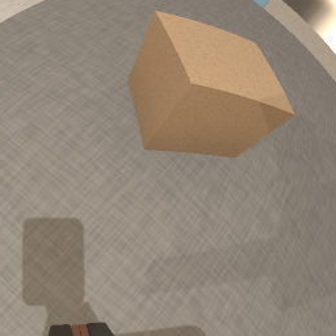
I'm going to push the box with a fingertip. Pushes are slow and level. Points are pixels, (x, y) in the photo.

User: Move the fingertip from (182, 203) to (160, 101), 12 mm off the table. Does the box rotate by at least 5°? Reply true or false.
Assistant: true
